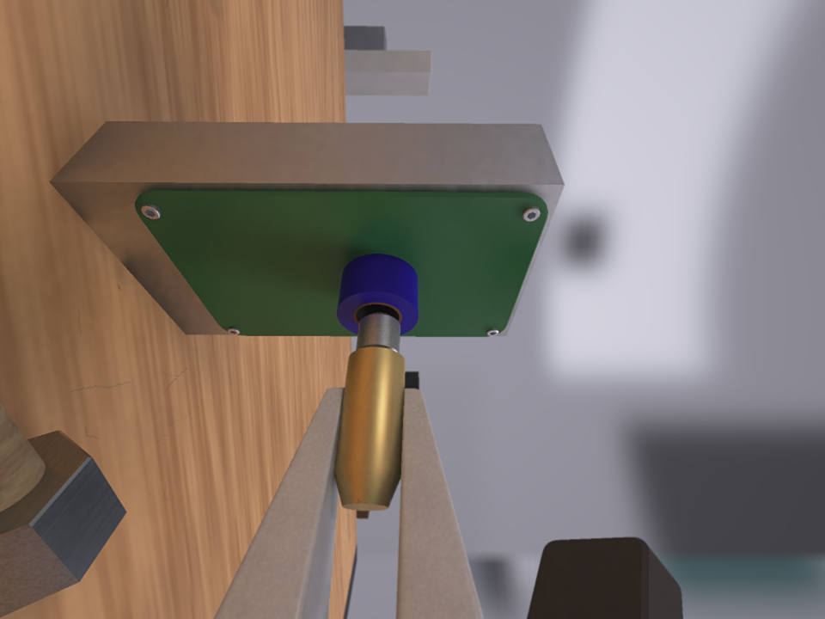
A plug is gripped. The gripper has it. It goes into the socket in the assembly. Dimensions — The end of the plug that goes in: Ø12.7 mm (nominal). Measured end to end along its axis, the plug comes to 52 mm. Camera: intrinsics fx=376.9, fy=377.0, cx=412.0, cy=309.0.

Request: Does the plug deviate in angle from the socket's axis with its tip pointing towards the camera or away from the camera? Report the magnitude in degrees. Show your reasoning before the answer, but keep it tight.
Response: If it were straight, the plug would be seen about 56° from end-on
It's seen about 56° from end-on
Its rear end leans 56 - 56 = 0°
Final answer: 0 degrees
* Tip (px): x=380, y=320
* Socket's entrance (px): x=377, y=317
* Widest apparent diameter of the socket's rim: 43 px
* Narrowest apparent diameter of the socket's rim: 25 px
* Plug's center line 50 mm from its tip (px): x=365, y=499
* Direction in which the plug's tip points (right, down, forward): [0.02, -0.81, 0.58]
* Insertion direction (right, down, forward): [0.00, -0.81, 0.59]
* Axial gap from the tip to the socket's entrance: 1.3 mm
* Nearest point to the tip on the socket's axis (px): x=377, y=320
